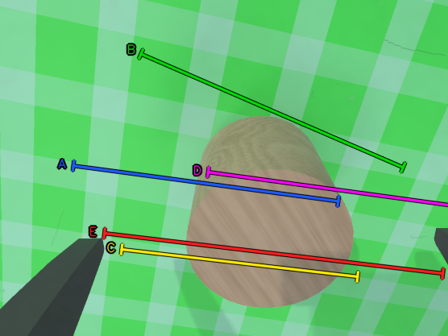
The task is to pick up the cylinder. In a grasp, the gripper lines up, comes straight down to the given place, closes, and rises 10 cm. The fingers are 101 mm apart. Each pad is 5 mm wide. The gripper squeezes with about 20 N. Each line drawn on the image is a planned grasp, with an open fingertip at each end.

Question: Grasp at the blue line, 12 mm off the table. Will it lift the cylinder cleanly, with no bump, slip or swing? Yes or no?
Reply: Yes
